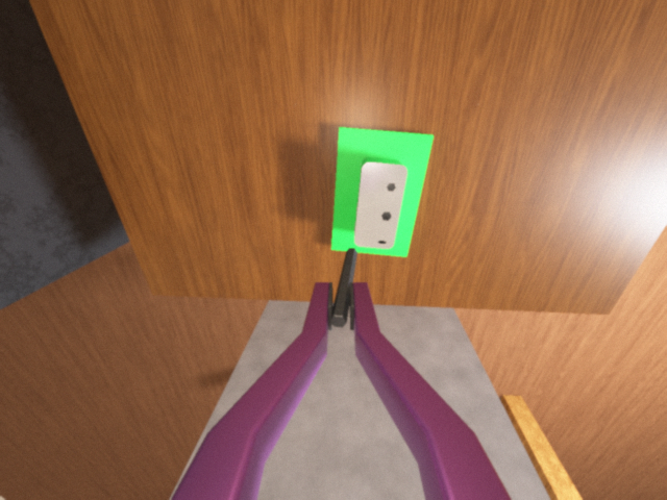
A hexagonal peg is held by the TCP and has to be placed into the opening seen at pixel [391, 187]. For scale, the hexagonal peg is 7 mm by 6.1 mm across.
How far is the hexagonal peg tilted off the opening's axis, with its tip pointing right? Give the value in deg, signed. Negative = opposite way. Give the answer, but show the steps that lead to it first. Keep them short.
Tip at (351, 252)
50 mm back along its center line: (341, 304)
If it were straight, that would be at (349, 305)
The difference has a component of 7.0 px left
At about 2.25 px/mm, that's 7.0 / 2.25 = 3.1 mm
Its back end leans asin(3.1 / 50) = 4° that way, so its tip points right
Answer: 4
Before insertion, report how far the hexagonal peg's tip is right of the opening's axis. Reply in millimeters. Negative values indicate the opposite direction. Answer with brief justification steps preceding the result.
Tip at (351, 252), opening at (391, 187)
Gap along the axis ≈ 86.3 mm
Pushed straight in, it lands at (354, 208)
Its miss has a component of 40.2 px left
Scale that way ≈ 1.12 px/mm
Offset = 40.2 / 1.12 = 35.9 mm
Answer: -35.9
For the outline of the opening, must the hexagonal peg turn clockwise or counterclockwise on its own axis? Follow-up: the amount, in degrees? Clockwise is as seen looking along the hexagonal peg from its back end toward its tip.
Hard to tell from this view: probably between 25 deg clockwise and 7 deg counterclockwise. I'd look again from closer, or from another side.
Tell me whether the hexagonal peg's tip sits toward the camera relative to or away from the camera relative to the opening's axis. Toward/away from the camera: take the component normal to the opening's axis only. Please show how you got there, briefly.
Tip at (351, 252), opening at (391, 187)
Gap along the axis ≈ 86.3 mm
Pushed straight in, it lands at (354, 208)
Its miss has a component of 13.3 px away from the camera
Scale that way ≈ 1.08 px/mm
Offset = 13.3 / 1.08 = 12.3 mm
Answer: away
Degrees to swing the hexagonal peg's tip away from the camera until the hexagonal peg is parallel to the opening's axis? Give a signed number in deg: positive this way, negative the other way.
-1
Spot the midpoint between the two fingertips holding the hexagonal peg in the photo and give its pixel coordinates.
(341, 293)
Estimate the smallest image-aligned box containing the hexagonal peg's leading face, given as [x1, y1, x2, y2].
[346, 247, 357, 256]
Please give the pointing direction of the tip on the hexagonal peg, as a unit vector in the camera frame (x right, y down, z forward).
[0.13, -0.44, 0.89]
